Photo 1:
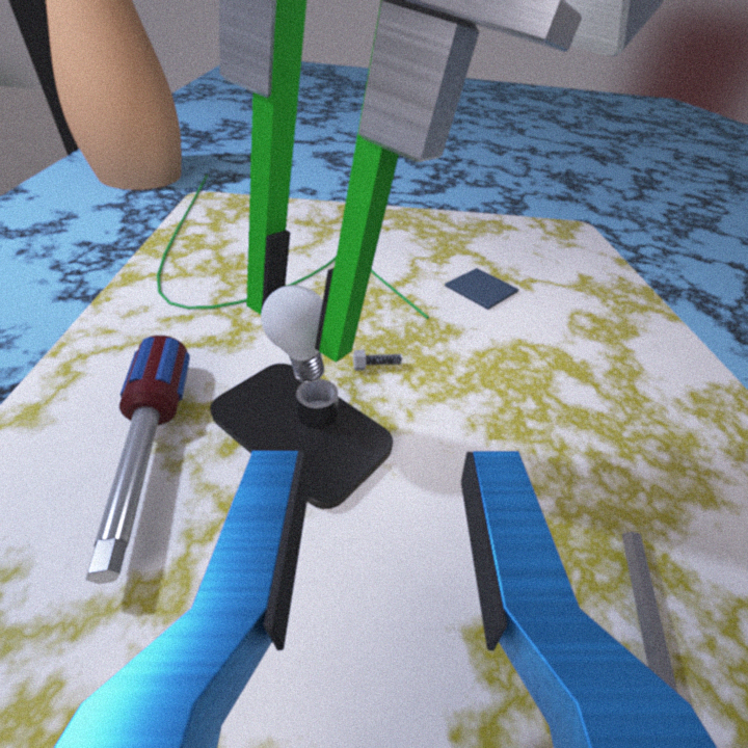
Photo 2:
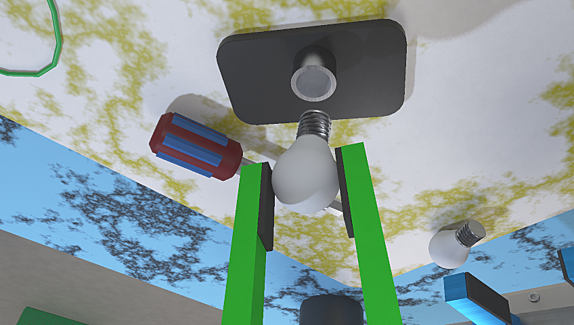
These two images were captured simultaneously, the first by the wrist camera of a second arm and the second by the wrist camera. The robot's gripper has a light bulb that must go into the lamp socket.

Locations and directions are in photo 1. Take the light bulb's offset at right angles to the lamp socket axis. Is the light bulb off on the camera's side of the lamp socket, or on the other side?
the camera's side
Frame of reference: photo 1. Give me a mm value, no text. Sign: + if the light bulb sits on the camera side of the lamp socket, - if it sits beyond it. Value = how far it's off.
3.8
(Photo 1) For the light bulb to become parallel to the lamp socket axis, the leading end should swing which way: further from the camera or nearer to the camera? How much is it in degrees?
0°
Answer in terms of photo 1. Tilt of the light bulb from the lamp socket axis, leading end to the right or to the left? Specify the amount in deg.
Right, 9°
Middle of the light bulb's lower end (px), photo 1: (310, 372)
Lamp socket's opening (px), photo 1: (317, 392)
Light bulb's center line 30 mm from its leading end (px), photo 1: (293, 309)
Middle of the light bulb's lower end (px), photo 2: (315, 119)
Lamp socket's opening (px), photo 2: (313, 84)
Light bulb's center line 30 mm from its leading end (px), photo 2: (304, 189)
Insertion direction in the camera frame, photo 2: [0.08, -0.75, 0.66]
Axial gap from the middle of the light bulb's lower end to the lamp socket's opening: 15.1 mm
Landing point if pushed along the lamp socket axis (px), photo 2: (317, 93)
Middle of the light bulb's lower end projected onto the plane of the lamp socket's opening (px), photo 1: (311, 399)
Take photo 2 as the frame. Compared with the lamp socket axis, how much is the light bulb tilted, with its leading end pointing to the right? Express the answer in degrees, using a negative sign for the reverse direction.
5
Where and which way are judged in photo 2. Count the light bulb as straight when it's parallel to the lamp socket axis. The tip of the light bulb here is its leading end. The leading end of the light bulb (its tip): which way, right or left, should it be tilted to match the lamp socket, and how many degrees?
Left, 5°
